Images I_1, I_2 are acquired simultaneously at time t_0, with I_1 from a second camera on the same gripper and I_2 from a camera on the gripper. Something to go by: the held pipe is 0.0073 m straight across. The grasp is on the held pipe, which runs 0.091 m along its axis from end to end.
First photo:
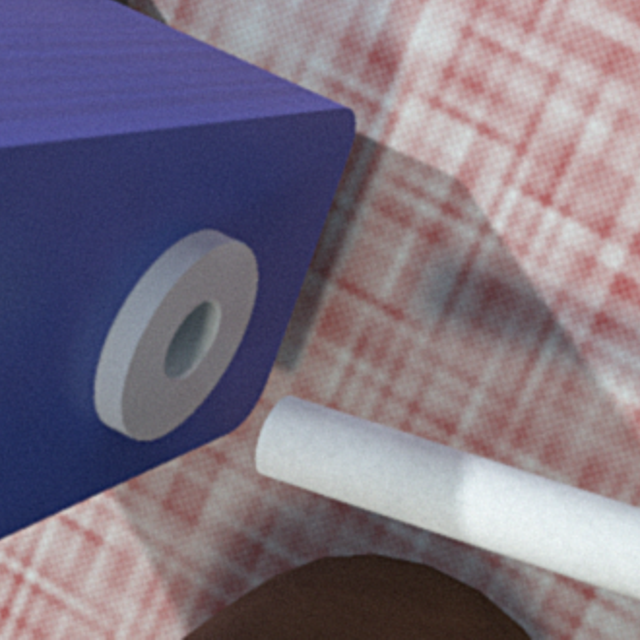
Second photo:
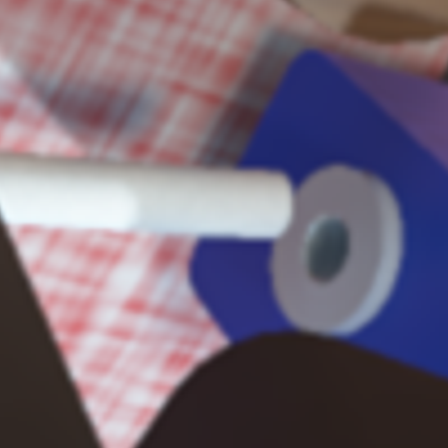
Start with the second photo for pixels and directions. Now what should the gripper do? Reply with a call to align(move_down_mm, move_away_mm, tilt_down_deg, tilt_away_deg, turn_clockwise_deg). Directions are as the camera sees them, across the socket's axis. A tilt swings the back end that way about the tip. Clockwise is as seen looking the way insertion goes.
align(3.8, 2.1, -7, -5, 0)

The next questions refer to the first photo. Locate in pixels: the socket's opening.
[192, 341]

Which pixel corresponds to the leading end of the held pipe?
[277, 434]

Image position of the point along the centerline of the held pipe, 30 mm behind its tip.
[590, 537]

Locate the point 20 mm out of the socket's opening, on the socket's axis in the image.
[384, 435]

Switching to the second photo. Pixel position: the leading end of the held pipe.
[273, 204]

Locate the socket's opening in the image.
[325, 248]

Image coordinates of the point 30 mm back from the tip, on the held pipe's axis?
[26, 188]

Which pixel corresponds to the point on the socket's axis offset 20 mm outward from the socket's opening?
[188, 224]

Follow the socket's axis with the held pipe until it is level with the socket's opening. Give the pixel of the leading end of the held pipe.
[344, 218]

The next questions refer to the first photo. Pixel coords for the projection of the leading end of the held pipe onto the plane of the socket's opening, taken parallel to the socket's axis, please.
[176, 384]
